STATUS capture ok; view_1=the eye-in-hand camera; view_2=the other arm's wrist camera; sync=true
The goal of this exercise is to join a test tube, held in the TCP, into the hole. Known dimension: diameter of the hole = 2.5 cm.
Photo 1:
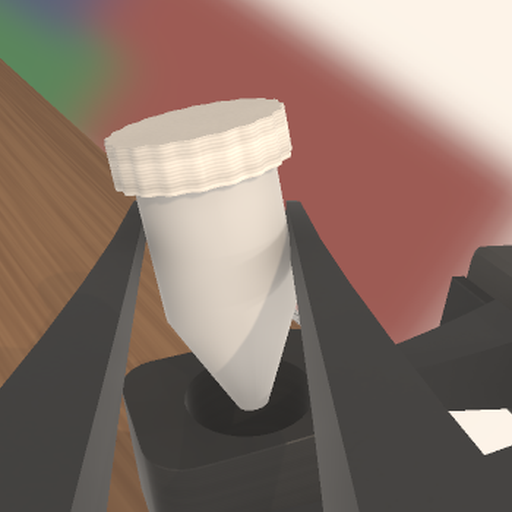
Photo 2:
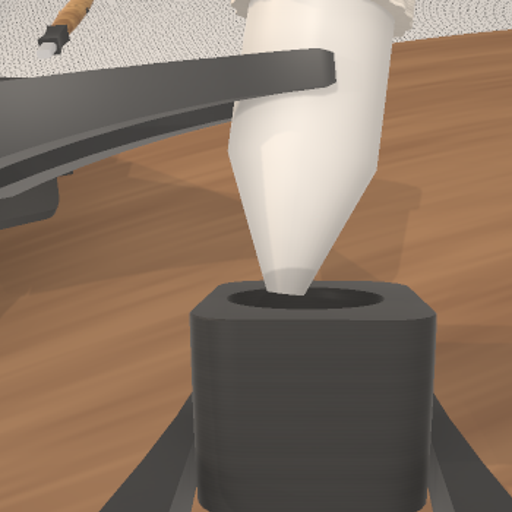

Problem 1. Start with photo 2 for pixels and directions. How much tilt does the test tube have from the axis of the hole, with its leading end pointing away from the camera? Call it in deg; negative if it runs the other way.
-4.8
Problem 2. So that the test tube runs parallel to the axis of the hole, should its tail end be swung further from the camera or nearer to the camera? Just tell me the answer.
nearer
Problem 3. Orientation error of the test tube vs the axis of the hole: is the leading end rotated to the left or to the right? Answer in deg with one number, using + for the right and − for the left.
-7.0
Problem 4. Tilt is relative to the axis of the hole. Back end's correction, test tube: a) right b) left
b
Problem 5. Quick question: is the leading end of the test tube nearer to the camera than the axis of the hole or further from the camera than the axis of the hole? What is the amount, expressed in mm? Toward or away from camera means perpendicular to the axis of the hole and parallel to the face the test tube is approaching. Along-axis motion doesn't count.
further, 0.5 mm
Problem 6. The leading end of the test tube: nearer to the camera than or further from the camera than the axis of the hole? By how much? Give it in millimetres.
further, 0.5 mm
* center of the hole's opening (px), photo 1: (249, 393)
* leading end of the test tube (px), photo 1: (253, 401)
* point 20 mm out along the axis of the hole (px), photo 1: (243, 305)
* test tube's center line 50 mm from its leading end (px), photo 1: (198, 143)
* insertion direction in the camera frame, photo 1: [0.09, 0.92, 0.38]
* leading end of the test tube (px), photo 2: (285, 293)
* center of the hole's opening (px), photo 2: (305, 297)
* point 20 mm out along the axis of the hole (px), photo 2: (306, 169)
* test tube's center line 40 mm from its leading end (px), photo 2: (317, 49)
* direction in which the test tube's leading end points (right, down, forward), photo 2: [-0.12, 0.97, 0.19]
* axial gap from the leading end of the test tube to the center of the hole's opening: 0.6 mm
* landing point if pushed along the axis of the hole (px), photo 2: (285, 296)
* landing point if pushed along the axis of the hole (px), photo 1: (253, 403)
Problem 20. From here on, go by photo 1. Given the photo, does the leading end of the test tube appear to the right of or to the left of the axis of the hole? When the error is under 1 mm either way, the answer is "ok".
ok
